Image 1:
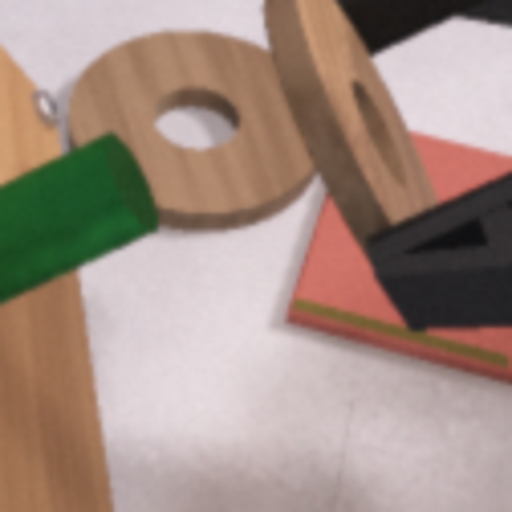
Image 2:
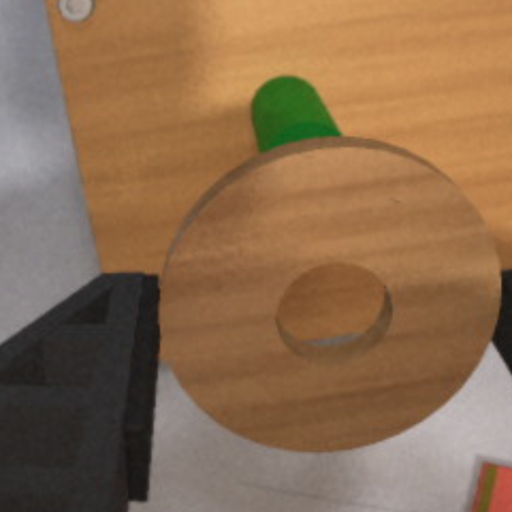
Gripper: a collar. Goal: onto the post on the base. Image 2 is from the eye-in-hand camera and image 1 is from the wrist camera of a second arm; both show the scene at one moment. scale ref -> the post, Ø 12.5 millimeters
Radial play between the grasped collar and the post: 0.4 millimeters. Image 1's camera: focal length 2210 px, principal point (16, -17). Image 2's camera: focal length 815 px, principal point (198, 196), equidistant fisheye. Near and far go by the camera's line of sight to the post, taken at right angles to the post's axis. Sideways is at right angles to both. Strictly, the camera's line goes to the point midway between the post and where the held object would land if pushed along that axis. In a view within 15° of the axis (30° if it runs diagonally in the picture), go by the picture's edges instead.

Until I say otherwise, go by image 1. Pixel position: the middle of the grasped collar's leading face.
(345, 149)
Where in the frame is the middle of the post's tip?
(131, 182)
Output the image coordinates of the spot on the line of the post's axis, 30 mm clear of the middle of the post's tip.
(370, 68)
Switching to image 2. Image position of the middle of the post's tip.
(307, 164)
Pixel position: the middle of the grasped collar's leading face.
(329, 297)
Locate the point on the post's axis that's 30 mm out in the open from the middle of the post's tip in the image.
(343, 257)
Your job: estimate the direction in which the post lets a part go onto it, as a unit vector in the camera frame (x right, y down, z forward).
[0.00, -0.36, 0.93]
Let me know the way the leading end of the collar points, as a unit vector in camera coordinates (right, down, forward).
[0.00, -0.36, 0.93]
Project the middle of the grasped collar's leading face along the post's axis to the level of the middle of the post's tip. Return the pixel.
(306, 222)
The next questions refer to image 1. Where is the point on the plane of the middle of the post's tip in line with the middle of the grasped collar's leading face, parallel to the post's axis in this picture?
(169, 231)
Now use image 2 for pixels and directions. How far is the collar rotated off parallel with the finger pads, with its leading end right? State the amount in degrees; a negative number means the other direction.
0
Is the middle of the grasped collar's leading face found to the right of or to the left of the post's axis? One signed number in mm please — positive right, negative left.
-2.9
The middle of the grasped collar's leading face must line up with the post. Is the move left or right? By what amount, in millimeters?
right, 2.9 mm
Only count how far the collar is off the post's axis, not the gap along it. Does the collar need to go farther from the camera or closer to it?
Closer to the camera, by 8.2 mm.
